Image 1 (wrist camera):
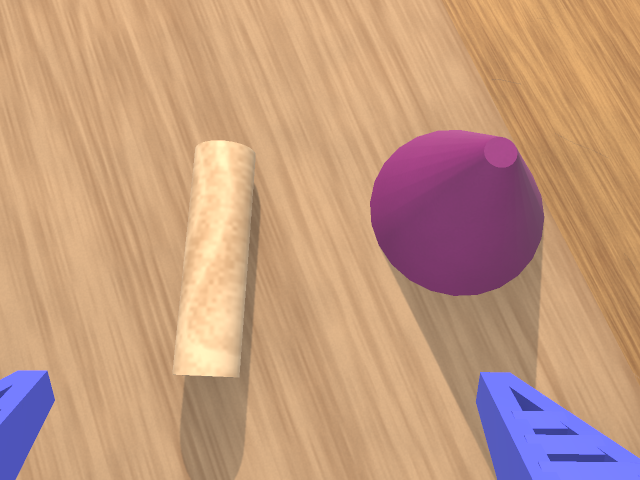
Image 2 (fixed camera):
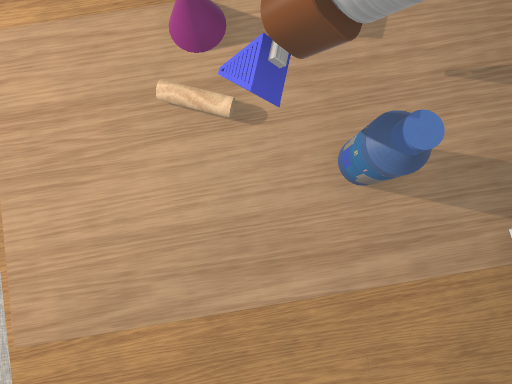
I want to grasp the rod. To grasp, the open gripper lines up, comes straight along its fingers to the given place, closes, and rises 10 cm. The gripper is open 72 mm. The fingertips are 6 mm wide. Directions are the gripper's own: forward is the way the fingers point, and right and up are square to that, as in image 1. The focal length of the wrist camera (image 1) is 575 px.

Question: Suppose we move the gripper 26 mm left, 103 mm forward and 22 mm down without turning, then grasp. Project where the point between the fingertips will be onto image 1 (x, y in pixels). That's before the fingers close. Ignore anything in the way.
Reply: [221, 239]

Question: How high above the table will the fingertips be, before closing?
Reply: 12 mm

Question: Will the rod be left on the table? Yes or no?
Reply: No

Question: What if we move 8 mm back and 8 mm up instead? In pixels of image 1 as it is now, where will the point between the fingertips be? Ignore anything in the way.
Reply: [256, 382]

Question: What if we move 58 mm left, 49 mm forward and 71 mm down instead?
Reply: [96, 464]

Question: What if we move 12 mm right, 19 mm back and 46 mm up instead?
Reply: [346, 160]

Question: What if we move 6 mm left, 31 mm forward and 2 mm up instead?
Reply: [247, 285]
